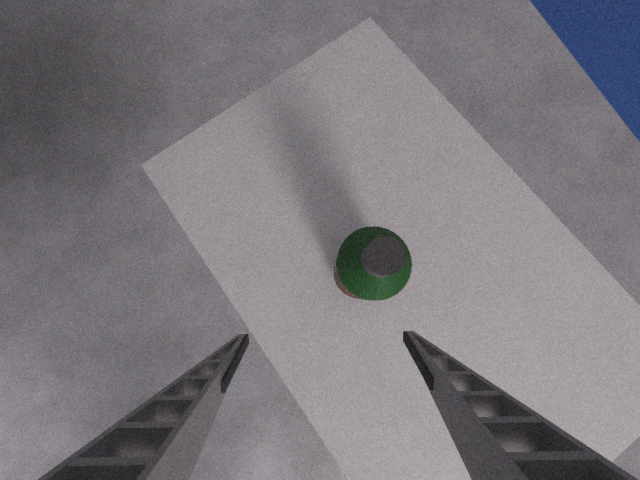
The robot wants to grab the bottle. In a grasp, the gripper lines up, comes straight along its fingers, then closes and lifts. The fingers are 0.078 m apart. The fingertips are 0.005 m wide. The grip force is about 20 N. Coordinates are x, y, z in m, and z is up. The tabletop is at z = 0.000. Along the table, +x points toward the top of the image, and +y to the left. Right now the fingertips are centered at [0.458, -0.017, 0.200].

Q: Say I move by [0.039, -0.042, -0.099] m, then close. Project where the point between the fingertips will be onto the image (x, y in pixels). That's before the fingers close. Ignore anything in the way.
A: [374, 274]

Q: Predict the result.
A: It's held firmly, and lifts cleanly.

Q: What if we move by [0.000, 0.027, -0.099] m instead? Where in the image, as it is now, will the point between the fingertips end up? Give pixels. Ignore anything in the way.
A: [293, 320]

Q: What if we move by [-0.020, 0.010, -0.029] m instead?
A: [308, 365]
